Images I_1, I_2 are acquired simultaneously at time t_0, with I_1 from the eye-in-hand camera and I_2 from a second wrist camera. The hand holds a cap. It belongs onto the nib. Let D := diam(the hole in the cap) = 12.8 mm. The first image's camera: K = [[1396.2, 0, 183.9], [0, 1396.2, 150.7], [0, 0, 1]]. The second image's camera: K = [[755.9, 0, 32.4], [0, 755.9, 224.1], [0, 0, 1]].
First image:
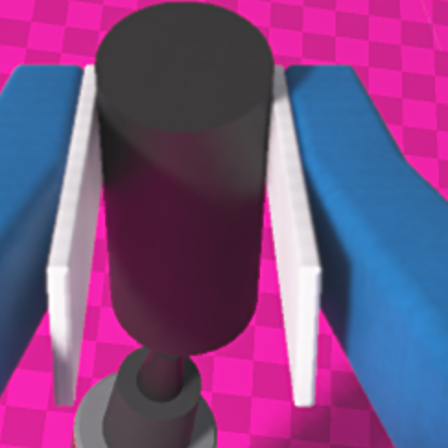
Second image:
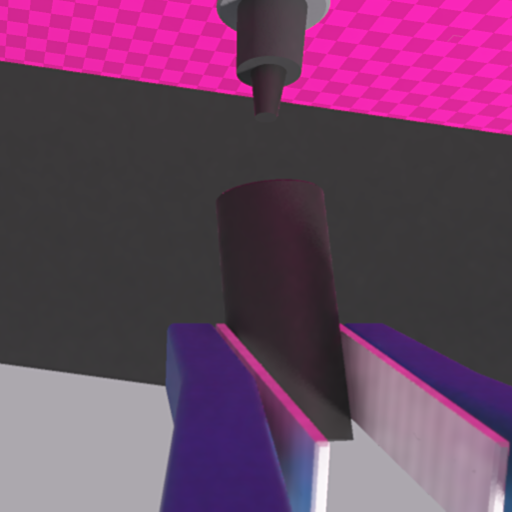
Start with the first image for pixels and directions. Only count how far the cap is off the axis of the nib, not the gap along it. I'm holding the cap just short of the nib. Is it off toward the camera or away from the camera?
It's off toward the camera.
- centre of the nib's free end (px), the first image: [169, 346]
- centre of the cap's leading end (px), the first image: [184, 294]
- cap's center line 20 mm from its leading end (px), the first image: [184, 175]
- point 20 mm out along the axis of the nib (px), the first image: [195, 247]
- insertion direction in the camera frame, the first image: [-0.15, 0.62, 0.77]
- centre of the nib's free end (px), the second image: [266, 117]
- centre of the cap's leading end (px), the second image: [268, 196]
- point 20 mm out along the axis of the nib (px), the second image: [259, 235]
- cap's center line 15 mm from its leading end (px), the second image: [278, 294]
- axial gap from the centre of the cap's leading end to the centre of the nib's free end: 14.5 mm
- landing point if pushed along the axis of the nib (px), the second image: [272, 111]
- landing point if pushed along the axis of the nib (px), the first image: [165, 363]

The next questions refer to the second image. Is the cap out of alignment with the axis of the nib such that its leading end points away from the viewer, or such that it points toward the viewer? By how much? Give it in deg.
3° toward
